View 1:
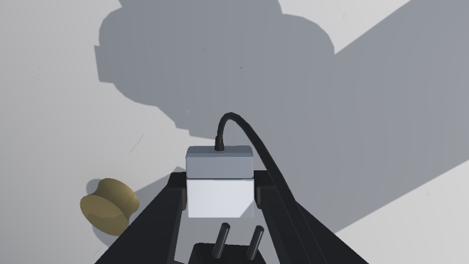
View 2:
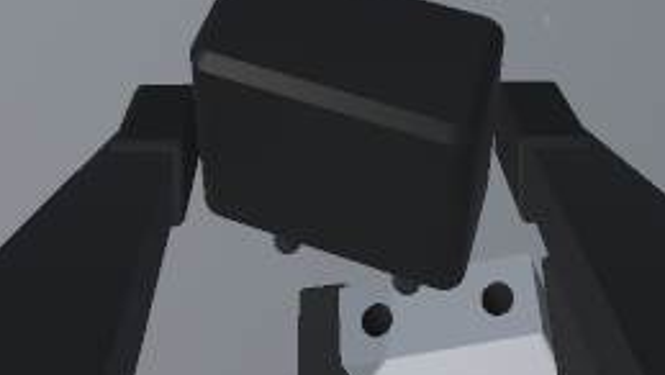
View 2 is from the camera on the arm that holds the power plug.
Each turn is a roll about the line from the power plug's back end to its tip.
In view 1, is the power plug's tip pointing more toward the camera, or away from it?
toward

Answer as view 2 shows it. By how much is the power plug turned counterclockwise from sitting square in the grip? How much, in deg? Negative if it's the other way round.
-20

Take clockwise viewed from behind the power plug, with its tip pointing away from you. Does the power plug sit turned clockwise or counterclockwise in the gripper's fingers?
clockwise

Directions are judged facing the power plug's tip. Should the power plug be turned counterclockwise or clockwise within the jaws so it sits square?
clockwise
